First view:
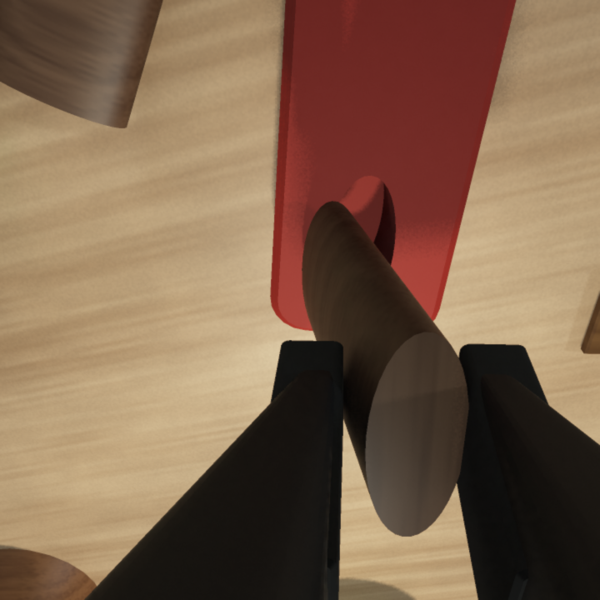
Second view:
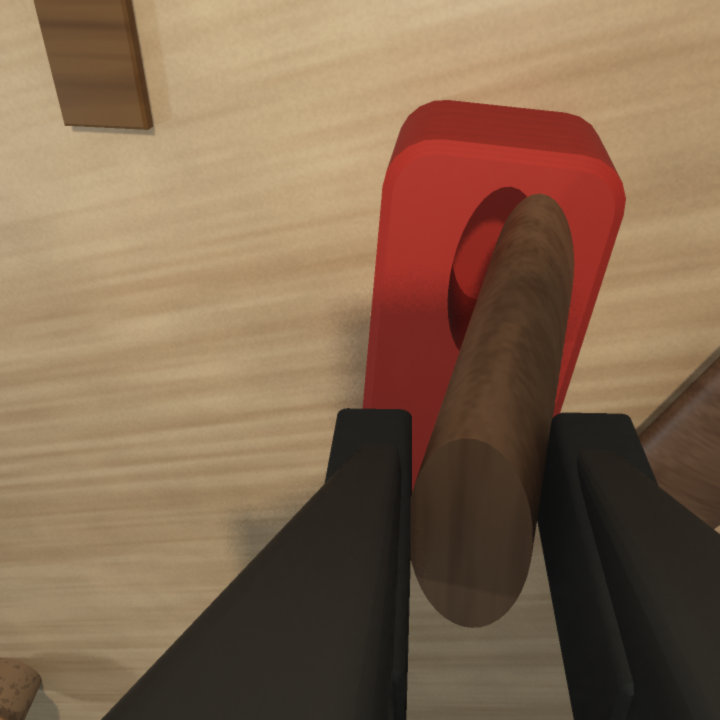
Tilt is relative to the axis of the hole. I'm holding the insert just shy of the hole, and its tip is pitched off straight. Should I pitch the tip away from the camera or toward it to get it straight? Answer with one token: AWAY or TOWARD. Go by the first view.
TOWARD
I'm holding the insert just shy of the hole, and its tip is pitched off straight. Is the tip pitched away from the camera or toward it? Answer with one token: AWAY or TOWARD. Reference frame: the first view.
AWAY
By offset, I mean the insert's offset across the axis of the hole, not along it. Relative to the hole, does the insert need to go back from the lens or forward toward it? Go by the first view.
Forward toward the lens, 1.8 mm.
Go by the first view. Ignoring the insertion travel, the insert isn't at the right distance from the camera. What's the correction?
Bring it closer to the camera.
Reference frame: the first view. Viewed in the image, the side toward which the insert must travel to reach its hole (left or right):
Right
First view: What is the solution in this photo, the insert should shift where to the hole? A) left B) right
B
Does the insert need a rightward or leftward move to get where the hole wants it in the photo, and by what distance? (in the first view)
Rightward, 5.7 mm
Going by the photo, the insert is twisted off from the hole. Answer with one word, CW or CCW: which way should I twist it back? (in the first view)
CW
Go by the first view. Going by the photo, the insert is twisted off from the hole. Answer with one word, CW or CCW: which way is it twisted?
CCW
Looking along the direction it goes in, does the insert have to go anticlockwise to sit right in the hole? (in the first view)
No
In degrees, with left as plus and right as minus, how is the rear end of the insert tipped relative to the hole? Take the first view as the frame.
-11°
